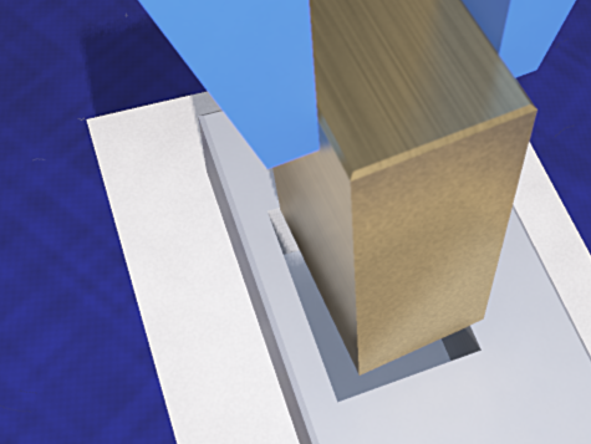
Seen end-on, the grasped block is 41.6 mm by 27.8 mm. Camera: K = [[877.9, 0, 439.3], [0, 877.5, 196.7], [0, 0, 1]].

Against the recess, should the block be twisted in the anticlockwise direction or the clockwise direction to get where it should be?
clockwise
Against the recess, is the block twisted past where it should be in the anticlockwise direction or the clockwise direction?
anticlockwise
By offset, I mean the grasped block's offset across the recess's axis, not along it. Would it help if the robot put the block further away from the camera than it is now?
No
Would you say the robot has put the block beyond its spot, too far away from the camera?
Yes
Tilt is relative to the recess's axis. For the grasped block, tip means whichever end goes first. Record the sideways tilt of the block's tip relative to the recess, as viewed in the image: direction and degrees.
Right, 5°
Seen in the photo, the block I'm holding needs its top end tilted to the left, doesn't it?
No
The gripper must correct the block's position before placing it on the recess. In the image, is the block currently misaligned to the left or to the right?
To the right
